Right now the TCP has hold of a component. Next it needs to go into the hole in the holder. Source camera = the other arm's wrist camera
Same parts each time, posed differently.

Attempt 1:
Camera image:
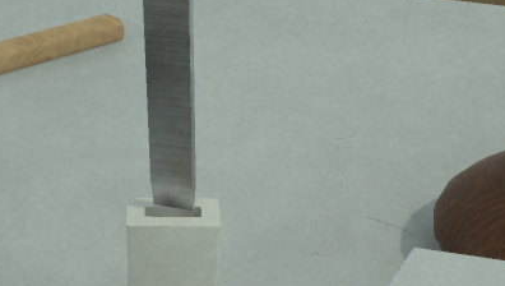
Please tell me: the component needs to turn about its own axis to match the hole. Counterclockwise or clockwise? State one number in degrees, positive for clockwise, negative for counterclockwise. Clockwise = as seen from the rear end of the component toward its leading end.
-25
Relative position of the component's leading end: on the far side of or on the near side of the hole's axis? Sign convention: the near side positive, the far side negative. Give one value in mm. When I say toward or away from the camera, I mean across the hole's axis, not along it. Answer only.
-2.0
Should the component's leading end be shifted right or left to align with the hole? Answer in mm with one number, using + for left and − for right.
0.2
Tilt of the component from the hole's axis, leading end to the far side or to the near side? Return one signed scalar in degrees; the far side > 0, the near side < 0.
-2
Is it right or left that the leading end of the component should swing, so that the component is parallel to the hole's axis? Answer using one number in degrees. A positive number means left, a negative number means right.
3
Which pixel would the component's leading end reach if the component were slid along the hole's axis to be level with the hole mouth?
[173, 208]
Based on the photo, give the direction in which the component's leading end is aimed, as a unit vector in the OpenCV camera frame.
[0.06, 0.88, 0.47]

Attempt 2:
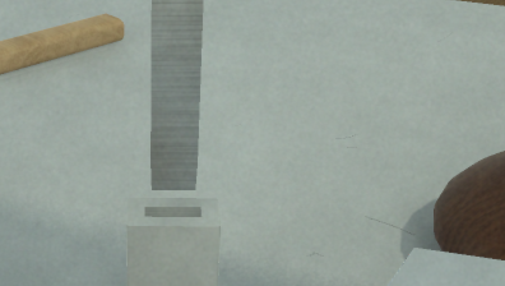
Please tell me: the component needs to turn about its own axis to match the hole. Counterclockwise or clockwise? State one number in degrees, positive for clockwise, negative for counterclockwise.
0
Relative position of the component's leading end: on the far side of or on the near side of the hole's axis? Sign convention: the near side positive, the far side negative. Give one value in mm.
0.0
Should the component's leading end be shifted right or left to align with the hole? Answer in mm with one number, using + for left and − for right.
0.0
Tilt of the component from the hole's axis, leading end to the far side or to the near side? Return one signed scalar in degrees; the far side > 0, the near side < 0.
0
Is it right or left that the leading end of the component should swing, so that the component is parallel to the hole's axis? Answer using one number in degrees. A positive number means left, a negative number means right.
0
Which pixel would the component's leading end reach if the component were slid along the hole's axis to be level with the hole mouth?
[173, 211]
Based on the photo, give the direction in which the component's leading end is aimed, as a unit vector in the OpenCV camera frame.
[0.02, 0.86, 0.51]

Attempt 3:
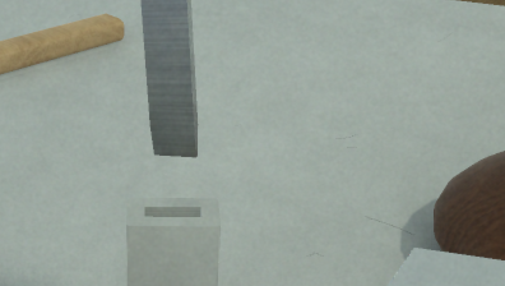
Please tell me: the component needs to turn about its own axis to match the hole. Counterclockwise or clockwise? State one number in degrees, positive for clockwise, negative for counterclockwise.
-26
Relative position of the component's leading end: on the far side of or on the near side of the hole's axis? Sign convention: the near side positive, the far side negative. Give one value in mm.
4.6
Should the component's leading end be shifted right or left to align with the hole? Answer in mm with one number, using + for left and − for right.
0.4
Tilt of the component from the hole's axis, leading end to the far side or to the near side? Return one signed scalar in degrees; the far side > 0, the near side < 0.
-11
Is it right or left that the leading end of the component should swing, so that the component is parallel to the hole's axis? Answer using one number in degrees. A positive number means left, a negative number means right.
5
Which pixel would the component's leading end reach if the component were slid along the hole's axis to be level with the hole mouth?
[174, 220]
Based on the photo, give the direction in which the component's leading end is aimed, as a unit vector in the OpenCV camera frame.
[0.09, 0.94, 0.33]

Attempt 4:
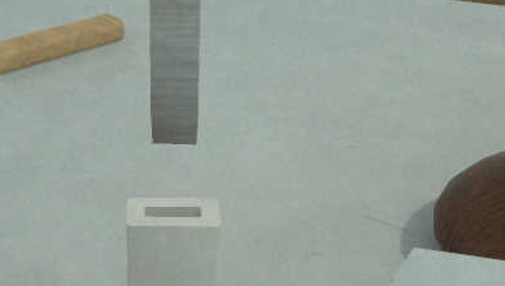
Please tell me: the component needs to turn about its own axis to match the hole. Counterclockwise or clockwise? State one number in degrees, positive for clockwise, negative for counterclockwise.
-6
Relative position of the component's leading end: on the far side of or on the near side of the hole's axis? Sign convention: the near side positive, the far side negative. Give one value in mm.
-4.8
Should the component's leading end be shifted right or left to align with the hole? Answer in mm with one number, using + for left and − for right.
0.0
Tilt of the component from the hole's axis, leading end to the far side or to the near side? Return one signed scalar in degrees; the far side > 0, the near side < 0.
-1
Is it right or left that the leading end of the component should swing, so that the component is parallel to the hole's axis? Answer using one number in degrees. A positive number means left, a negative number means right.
1
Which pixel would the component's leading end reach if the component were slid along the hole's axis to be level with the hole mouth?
[173, 202]
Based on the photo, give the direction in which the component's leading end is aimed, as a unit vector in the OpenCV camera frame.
[0.04, 0.87, 0.50]

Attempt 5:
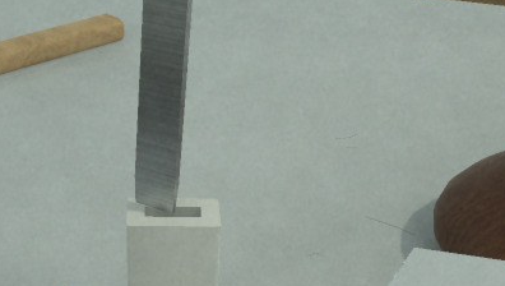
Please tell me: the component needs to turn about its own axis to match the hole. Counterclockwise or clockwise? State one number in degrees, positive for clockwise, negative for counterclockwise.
-30
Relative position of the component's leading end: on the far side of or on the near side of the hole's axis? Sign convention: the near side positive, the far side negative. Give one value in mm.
-1.1
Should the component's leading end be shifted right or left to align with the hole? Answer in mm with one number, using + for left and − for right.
-4.8
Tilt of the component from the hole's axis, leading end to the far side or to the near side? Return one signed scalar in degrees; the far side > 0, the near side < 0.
-2
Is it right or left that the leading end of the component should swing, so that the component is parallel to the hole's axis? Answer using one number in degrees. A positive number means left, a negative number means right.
-3
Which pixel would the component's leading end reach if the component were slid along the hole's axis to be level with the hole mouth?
[155, 209]
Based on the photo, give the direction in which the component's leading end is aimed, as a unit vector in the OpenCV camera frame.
[-0.03, 0.88, 0.48]

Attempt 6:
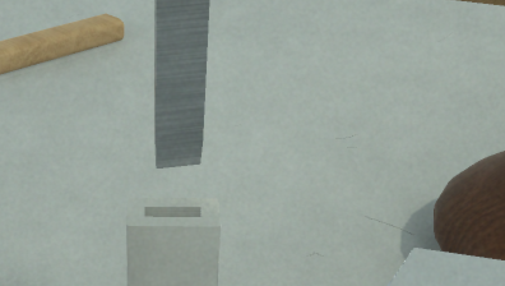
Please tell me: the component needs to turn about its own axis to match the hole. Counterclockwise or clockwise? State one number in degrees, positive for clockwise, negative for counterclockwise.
9
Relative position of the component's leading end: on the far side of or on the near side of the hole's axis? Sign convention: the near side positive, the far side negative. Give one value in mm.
-0.6
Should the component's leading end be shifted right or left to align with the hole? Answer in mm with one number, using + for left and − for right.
1.1
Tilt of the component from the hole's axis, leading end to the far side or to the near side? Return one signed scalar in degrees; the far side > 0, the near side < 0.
13
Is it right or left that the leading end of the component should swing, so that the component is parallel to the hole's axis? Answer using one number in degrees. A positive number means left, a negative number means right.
0
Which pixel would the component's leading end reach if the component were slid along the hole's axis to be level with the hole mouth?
[177, 210]
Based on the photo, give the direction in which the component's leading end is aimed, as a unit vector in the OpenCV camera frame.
[0.04, 0.73, 0.69]

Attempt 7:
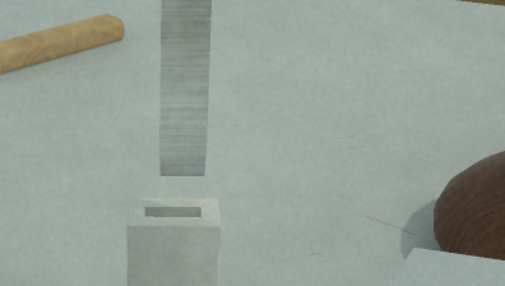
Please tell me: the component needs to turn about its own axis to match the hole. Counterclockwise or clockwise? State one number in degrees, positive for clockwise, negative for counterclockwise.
-1
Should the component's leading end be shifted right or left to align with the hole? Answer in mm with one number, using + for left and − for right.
2.2
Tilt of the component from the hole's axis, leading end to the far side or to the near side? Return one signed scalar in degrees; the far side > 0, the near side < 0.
-8
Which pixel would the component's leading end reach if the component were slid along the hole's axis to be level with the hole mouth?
[181, 211]
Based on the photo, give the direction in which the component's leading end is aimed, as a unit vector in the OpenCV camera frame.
[0.01, 0.92, 0.39]

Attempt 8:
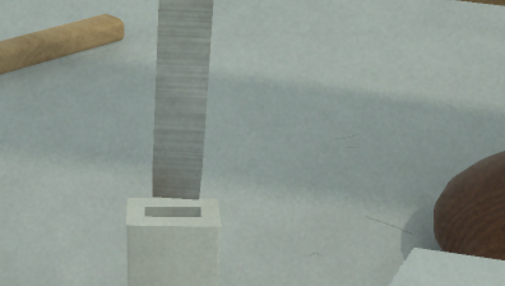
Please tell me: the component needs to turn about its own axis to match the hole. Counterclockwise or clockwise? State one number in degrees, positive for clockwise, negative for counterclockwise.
-4
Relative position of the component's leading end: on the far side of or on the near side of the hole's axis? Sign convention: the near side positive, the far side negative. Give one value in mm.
12.3
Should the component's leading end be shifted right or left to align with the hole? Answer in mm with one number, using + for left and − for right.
0.7
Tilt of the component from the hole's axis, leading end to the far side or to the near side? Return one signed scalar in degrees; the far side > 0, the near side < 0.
-2
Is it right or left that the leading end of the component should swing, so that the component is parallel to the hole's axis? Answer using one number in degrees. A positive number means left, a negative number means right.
-2
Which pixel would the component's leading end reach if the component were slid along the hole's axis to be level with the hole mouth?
[175, 236]
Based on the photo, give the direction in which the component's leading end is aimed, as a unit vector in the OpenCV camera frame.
[-0.01, 0.88, 0.47]
